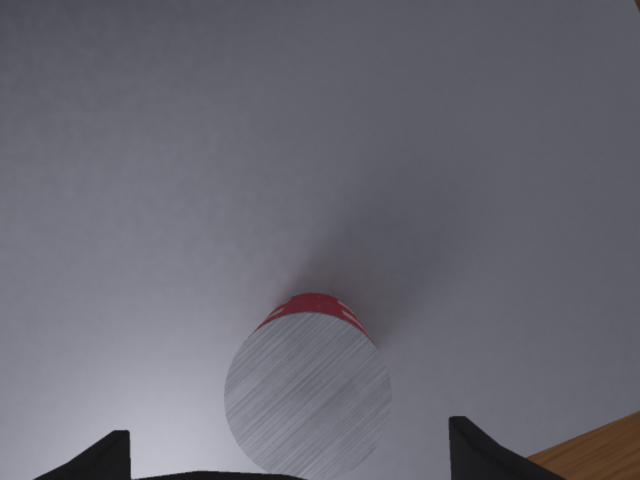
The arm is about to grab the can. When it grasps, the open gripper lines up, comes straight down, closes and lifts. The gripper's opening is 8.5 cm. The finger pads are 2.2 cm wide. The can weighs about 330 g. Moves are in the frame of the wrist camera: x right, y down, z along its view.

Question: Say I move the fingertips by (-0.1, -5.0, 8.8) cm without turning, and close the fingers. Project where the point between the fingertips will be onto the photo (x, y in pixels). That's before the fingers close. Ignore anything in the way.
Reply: (300, 261)

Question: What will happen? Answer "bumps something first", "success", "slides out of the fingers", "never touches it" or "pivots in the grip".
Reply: never touches it
